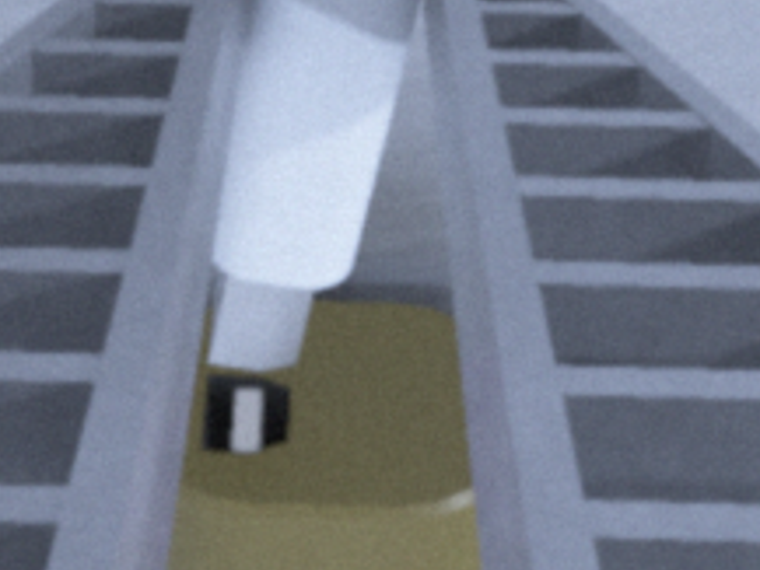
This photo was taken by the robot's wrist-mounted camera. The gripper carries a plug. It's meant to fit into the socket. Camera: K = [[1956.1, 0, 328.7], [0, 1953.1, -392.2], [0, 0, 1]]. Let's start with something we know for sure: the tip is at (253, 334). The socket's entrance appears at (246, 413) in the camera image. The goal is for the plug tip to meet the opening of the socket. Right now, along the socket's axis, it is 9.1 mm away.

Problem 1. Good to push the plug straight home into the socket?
No. Tilt the plug's back end 10° left, pivoting on its tip. Shift the plug 0.6 mm left. Then push it straight in.
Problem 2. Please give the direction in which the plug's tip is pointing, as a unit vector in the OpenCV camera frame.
[-0.18, 0.88, 0.44]
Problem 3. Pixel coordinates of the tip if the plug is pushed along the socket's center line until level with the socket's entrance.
(253, 409)
